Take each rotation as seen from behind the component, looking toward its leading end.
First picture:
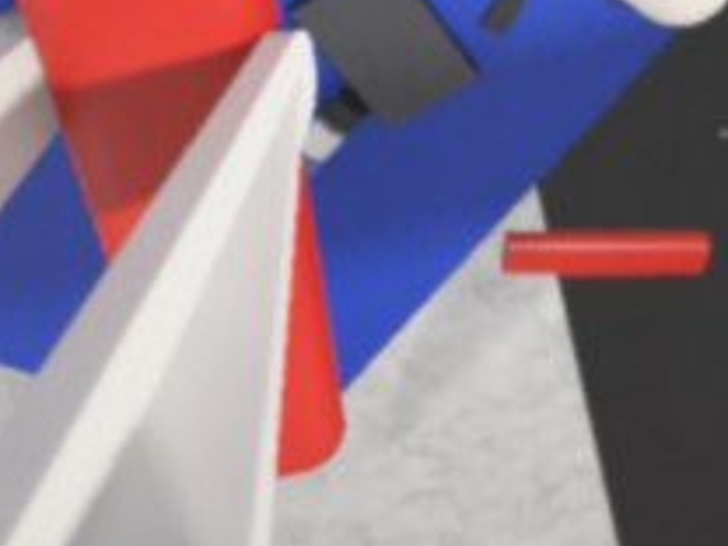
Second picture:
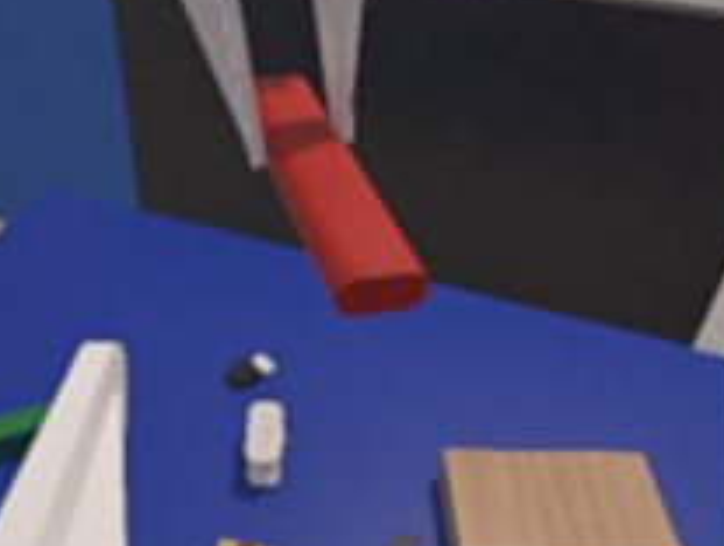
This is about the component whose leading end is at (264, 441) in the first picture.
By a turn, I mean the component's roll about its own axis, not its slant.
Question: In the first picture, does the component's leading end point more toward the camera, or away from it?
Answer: away

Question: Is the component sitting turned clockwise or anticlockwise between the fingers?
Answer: anticlockwise

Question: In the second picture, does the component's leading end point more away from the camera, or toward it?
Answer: toward
